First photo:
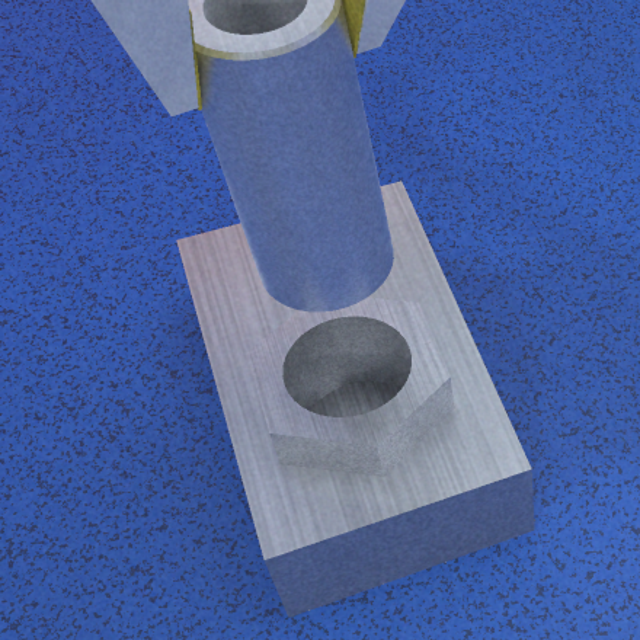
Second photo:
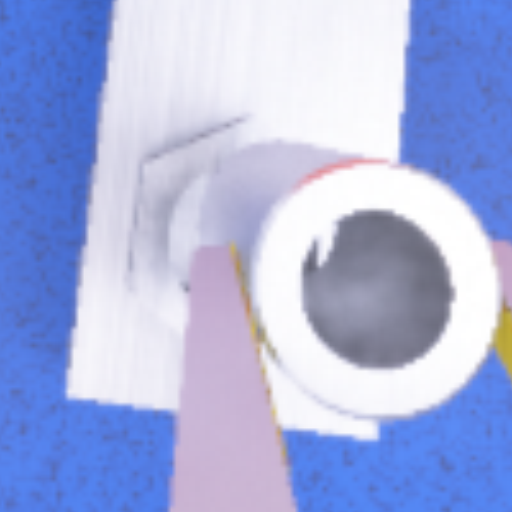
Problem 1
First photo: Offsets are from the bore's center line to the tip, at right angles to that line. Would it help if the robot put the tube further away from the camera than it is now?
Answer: No
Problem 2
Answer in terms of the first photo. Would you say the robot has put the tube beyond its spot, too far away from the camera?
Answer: Yes
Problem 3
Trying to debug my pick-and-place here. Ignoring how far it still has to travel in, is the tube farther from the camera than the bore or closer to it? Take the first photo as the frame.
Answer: Farther
